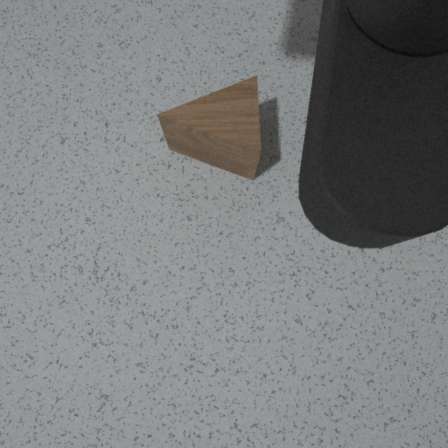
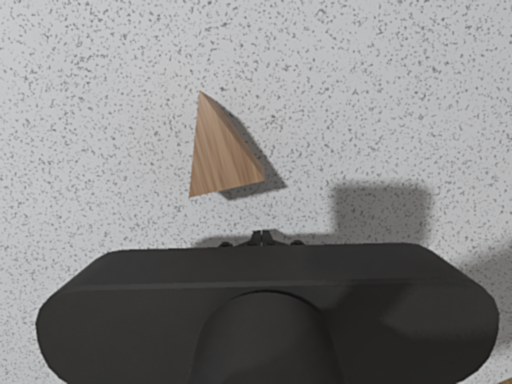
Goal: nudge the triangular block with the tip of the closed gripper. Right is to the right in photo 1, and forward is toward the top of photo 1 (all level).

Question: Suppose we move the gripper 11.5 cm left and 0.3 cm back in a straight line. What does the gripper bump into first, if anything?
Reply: The triangular block
